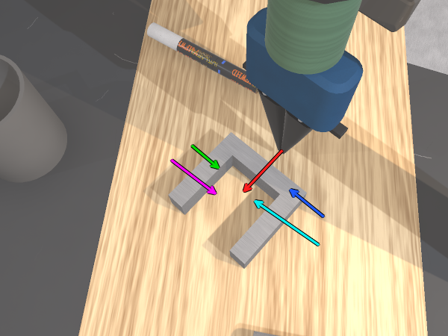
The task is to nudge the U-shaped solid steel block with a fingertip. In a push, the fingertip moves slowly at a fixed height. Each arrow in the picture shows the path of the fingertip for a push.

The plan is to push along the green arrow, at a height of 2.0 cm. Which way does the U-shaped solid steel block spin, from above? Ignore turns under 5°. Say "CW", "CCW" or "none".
none
